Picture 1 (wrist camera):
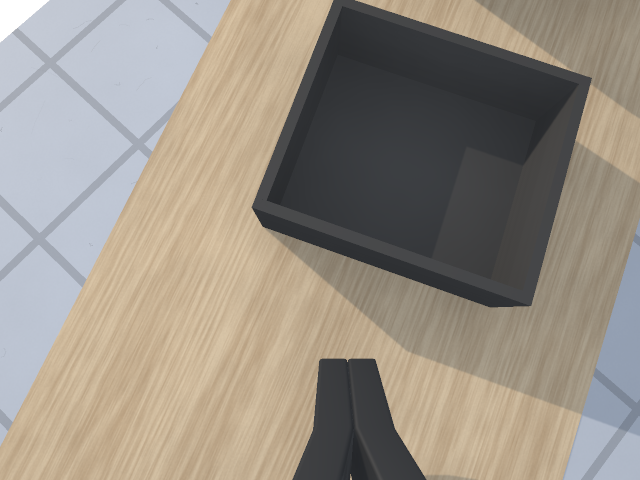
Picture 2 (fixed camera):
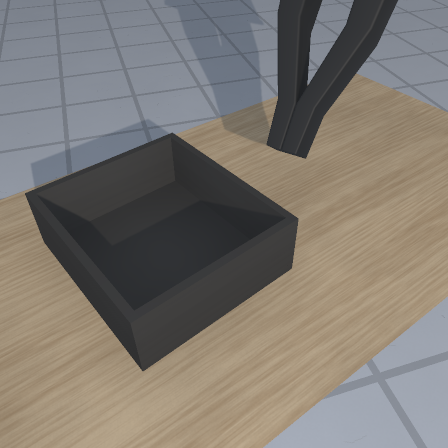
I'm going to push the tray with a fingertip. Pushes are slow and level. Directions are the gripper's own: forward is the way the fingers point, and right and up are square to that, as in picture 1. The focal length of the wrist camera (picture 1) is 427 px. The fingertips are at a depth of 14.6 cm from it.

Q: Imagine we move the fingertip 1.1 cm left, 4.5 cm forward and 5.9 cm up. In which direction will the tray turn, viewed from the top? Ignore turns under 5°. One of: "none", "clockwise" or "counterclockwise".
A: clockwise

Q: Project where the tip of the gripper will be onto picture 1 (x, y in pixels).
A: (314, 175)

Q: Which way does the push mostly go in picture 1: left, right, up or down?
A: up
